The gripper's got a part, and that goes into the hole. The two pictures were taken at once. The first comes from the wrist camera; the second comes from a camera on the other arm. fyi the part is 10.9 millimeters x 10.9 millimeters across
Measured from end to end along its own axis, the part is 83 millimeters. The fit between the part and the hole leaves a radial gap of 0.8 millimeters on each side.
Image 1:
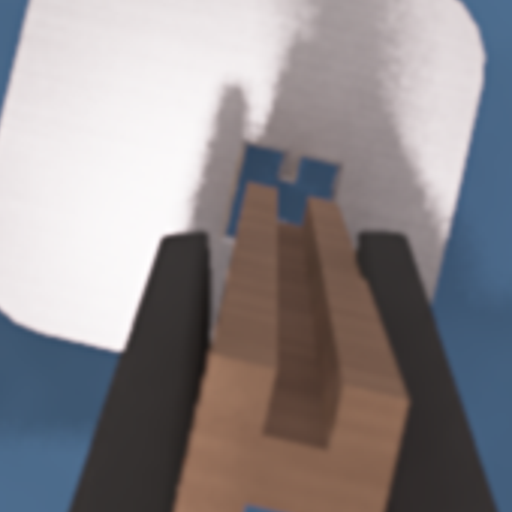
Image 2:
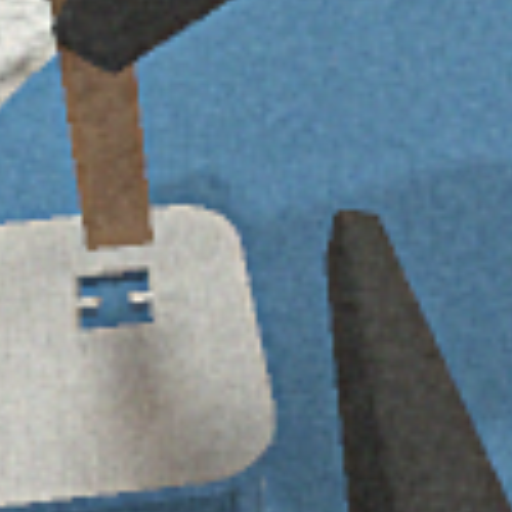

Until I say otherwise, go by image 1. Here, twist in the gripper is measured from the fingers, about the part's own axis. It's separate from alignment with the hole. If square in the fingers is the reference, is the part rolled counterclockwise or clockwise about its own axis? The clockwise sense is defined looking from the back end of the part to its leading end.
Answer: clockwise
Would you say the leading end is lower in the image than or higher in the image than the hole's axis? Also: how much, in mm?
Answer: lower, 2.4 mm
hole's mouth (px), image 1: (281, 201)
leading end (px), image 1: (282, 238)
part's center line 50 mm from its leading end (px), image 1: (284, 336)
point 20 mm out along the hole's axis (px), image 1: (282, 223)
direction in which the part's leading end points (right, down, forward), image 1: [0.00, 0.04, 1.00]
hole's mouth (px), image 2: (113, 296)
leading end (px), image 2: (118, 224)
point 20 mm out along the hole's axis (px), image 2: (102, 207)
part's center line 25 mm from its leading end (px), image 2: (103, 101)
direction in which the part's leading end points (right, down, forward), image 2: [0.08, 0.86, 0.50]
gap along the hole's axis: 15.6 mm
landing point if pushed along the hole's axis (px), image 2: (127, 292)
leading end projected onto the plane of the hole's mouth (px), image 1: (282, 219)
